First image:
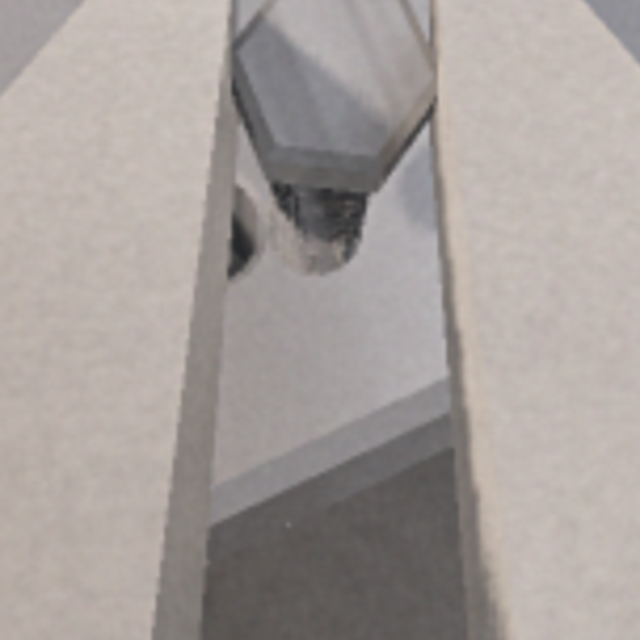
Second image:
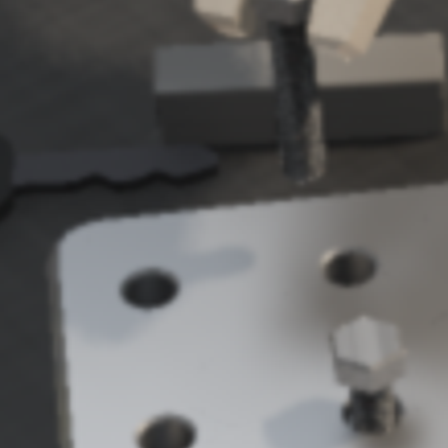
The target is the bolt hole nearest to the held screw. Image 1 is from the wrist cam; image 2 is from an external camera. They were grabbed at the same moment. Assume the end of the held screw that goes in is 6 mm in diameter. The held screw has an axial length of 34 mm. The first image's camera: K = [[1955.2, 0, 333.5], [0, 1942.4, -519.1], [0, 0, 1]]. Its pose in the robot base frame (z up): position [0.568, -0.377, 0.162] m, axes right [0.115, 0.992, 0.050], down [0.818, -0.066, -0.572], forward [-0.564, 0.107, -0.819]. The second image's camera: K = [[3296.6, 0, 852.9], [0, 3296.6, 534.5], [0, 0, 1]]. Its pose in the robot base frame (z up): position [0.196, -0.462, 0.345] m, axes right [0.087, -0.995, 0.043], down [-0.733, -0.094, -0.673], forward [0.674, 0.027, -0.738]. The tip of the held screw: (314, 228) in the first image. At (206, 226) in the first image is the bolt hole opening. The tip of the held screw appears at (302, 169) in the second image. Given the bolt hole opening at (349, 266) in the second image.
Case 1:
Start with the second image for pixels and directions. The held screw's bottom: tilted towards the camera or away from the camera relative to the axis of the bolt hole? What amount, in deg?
Towards, 1°

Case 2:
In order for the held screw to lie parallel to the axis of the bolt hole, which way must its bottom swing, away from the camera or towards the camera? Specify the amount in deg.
Away, 1°

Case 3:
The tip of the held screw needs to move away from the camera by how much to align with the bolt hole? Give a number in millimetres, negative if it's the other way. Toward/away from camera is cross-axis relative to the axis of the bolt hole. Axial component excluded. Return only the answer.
-5.7

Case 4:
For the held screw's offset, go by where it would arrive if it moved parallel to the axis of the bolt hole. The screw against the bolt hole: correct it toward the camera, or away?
toward the camera

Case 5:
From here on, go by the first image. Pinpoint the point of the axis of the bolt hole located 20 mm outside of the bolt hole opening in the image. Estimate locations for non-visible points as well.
(205, 142)

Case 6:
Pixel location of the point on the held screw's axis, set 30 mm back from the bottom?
(332, 87)

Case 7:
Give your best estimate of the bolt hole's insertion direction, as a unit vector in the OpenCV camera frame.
[-0.05, 0.57, 0.82]

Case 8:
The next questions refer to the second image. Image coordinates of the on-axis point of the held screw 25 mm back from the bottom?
(290, 26)

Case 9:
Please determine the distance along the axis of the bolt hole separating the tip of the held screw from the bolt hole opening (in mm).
13.8 mm

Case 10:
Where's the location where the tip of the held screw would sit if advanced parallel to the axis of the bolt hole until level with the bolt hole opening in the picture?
(310, 242)

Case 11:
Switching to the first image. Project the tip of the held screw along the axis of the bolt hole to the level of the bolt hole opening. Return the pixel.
(305, 279)
